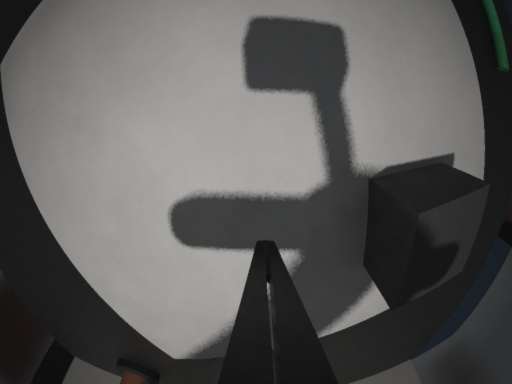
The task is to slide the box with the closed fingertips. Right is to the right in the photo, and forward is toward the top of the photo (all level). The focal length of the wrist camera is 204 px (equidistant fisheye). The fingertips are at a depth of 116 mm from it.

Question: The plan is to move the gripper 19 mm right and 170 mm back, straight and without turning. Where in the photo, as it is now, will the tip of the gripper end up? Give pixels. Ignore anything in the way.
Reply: [277, 358]

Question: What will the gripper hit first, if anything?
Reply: Nothing

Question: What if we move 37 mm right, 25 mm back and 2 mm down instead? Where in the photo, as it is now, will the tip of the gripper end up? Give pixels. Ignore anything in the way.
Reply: [318, 269]
